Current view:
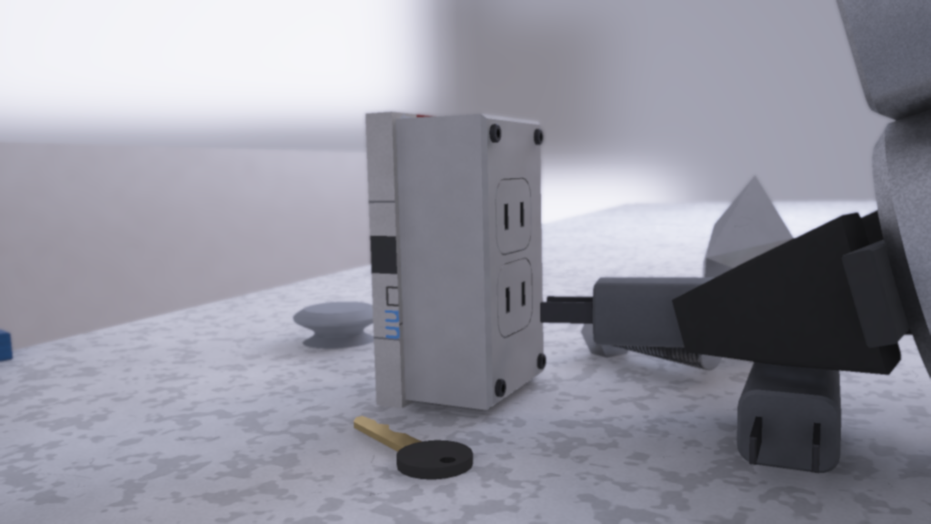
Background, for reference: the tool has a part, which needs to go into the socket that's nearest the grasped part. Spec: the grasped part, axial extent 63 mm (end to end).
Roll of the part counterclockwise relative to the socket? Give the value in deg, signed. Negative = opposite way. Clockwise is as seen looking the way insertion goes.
-1
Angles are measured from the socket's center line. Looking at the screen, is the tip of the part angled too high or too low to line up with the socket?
Too low
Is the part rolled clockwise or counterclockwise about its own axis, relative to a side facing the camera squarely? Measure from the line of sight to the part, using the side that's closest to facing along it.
counterclockwise
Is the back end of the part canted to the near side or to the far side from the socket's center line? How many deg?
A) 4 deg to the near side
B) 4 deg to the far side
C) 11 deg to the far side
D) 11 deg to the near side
C
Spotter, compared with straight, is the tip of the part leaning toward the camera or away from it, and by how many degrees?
Toward the camera, 11°
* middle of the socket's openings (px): (515, 296)
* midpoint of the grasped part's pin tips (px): (543, 309)
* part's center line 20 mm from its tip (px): (608, 310)
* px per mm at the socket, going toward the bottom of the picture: 3.2
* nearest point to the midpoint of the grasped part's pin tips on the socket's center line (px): (543, 298)
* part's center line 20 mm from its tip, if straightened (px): (606, 312)
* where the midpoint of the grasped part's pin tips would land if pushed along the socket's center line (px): (516, 307)
